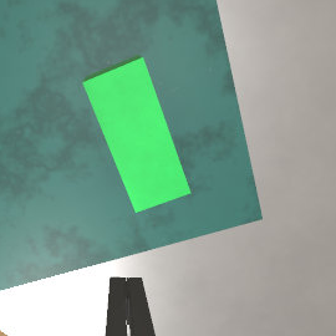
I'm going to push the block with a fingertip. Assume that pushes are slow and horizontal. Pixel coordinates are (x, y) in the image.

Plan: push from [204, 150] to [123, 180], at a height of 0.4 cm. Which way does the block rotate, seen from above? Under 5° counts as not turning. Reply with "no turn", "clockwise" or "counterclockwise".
clockwise
